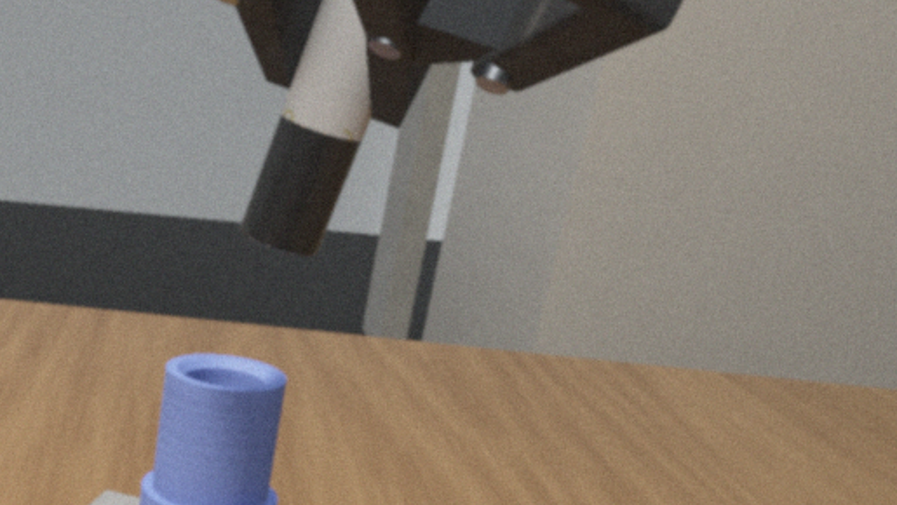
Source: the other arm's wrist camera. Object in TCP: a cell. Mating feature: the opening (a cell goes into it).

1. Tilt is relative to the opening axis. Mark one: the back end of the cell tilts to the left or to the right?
right
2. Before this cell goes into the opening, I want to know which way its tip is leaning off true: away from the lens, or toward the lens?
Away from the lens
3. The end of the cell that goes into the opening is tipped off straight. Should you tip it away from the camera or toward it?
toward
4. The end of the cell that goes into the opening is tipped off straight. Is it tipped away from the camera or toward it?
away
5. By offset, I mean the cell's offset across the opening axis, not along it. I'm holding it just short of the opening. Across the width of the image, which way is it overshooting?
To the right.
